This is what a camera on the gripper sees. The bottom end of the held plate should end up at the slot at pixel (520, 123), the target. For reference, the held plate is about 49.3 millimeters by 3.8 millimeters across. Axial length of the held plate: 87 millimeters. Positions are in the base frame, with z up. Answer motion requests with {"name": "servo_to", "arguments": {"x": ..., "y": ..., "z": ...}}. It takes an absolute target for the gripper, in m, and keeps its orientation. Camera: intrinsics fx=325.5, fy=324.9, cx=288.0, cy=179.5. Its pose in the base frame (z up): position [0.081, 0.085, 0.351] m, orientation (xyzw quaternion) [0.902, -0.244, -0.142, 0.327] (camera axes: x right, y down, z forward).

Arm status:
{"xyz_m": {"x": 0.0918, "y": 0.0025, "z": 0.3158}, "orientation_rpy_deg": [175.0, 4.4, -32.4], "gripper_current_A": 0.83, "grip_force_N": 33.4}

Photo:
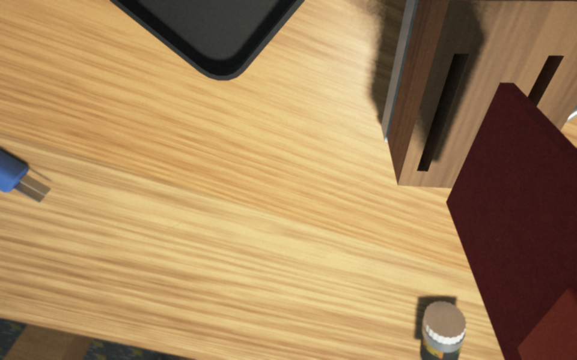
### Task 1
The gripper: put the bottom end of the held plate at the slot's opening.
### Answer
{"name": "servo_to", "arguments": {"x": 0.1107, "y": -0.0076, "z": 0.2985}}

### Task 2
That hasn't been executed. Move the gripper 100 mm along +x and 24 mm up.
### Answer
{"name": "servo_to", "arguments": {"x": 0.1918, "y": 0.0025, "z": 0.3398}}
